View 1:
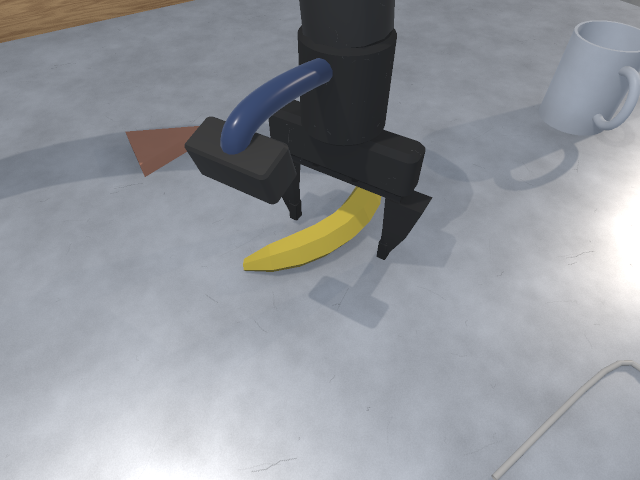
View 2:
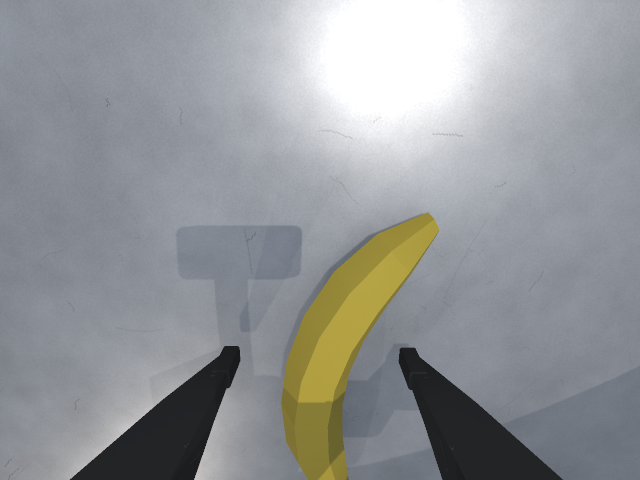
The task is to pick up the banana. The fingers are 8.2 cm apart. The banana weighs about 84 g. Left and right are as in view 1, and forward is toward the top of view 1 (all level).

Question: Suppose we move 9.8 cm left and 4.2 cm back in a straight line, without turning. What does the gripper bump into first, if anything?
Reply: Nothing
